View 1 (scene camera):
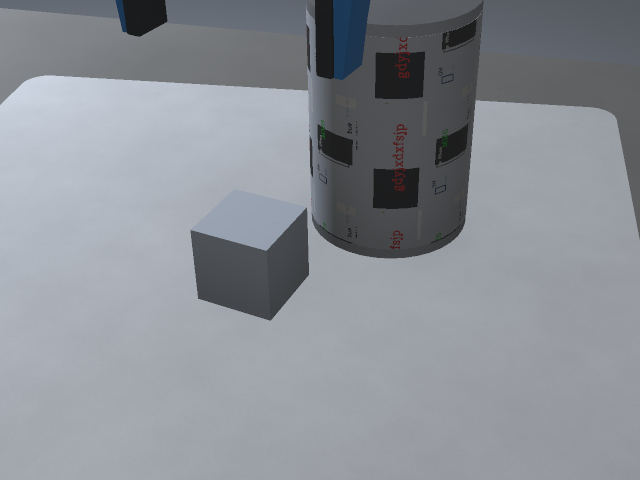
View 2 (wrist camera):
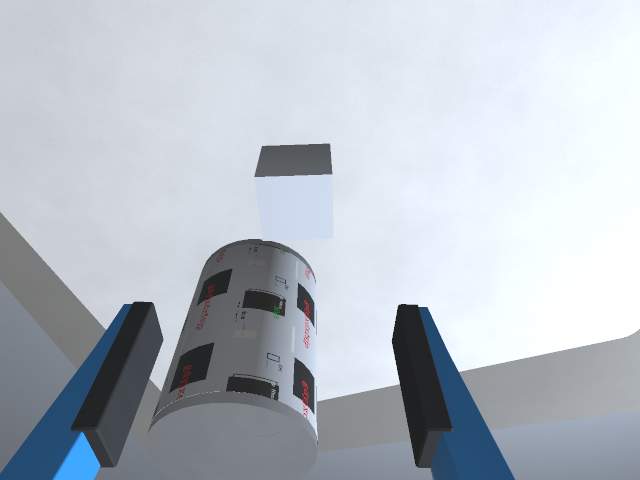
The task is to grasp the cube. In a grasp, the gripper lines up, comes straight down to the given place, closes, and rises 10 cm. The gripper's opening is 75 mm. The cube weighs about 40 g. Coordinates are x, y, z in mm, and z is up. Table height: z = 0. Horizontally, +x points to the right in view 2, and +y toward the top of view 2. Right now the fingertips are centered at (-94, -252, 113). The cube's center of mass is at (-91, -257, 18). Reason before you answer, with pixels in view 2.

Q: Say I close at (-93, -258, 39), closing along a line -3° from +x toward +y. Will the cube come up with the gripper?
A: Open fingertips: (212, 213) and (372, 219)
Their height above the table: 39 mm
Way in: clear.
Between the pads: nothing. They close 4 mm short of it.
Answer: No.
